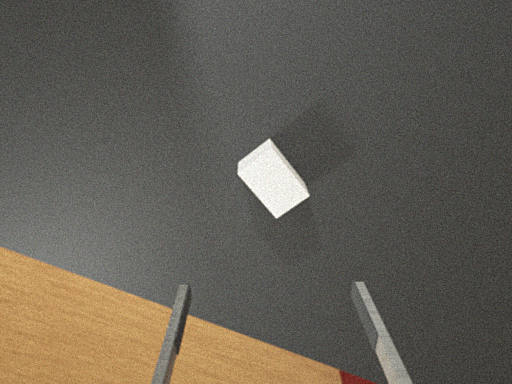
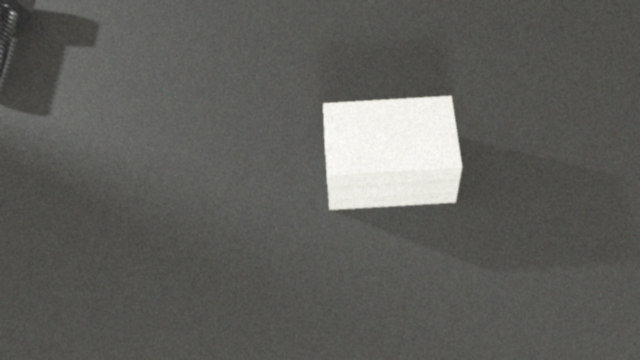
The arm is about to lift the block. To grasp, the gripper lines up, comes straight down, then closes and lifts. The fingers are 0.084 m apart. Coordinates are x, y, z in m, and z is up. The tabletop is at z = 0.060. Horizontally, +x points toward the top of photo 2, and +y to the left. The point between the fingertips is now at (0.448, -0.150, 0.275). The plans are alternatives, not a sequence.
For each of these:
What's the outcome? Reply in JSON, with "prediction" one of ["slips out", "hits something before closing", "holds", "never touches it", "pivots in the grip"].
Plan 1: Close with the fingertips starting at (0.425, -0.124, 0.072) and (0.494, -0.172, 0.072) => {"prediction": "slips out"}
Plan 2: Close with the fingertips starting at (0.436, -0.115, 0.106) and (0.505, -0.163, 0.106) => {"prediction": "never touches it"}
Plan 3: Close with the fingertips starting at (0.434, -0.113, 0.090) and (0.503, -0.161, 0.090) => {"prediction": "slips out"}
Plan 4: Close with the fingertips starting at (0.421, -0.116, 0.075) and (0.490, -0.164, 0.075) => {"prediction": "slips out"}
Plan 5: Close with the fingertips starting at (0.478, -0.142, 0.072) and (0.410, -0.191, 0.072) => {"prediction": "holds"}
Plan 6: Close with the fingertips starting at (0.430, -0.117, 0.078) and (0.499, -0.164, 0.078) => {"prediction": "slips out"}
